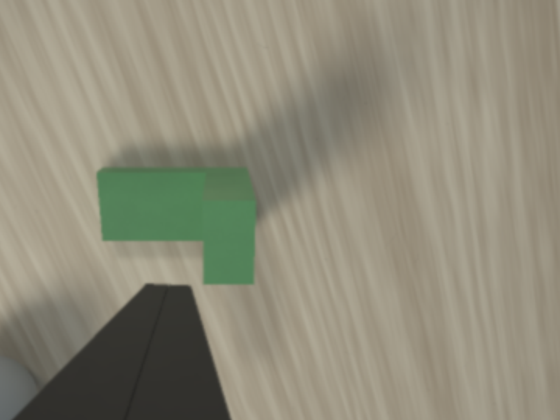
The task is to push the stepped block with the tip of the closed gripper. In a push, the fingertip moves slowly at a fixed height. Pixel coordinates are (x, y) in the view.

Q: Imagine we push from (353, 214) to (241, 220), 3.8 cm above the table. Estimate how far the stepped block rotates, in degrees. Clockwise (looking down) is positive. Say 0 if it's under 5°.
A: 0
